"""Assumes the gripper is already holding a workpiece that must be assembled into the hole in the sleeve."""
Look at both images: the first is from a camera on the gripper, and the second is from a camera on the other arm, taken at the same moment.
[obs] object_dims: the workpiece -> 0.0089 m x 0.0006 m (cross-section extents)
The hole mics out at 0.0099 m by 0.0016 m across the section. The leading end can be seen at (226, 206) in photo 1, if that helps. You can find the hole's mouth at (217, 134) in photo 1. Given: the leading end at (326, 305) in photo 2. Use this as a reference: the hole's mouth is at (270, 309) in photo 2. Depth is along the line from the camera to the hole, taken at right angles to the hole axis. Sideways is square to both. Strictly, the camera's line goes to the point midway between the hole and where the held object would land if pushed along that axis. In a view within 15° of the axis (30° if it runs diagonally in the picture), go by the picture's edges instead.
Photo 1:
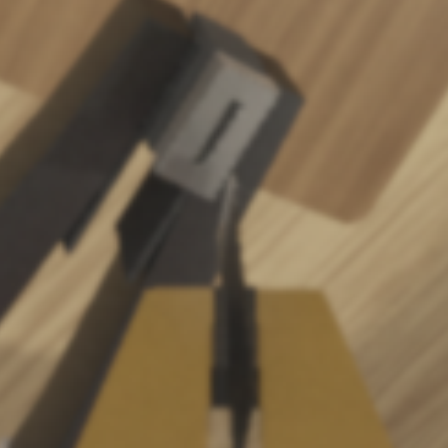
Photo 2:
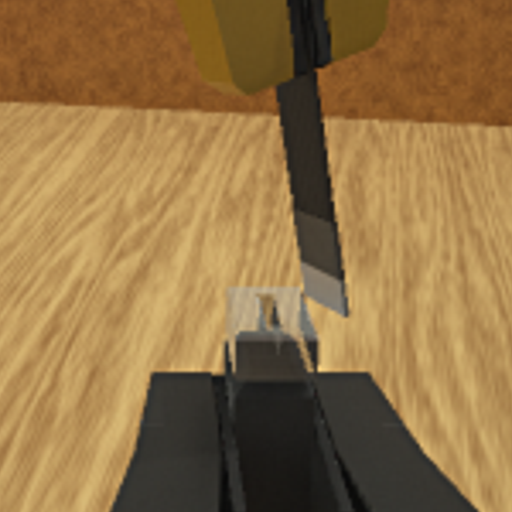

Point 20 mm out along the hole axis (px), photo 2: (279, 128)
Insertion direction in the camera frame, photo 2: [0.00, 0.90, 0.43]
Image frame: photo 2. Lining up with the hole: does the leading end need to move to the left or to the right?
Left
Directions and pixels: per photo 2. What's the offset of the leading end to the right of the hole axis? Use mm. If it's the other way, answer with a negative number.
6.0
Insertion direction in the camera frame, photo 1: [-0.21, -0.26, 0.94]
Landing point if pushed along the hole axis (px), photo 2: (324, 332)
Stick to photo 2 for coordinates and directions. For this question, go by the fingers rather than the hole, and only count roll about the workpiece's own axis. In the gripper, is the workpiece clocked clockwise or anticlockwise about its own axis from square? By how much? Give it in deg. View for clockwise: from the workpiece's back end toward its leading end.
Clockwise, 11.3°
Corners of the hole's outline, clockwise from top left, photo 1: (232, 100), (242, 105), (202, 168), (192, 163)
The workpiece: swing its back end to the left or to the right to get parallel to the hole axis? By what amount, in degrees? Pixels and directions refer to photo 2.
Right, 11.1°
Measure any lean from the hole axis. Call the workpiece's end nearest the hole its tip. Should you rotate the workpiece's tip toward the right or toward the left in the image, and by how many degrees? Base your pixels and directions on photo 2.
Toward the left, 11.1°
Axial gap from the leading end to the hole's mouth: 3.0 mm
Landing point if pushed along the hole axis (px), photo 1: (221, 195)
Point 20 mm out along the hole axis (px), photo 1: (252, 210)
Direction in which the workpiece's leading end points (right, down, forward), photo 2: [0.20, 0.88, 0.43]
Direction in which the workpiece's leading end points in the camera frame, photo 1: [-0.04, -0.17, 0.98]
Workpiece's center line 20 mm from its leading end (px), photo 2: (300, 117)
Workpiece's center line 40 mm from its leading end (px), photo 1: (240, 378)
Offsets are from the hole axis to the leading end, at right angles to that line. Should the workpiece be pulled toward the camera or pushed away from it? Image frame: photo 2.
pushed
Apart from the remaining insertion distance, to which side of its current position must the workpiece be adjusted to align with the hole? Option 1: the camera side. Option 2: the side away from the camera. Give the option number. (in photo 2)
2
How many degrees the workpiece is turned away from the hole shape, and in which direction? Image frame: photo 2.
20.6° counterclockwise
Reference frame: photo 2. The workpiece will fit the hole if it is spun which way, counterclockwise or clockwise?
clockwise
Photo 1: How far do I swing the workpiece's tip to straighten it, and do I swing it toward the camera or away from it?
8.9°, toward the camera
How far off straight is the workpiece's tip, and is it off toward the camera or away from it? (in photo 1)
8.9°, away from the camera
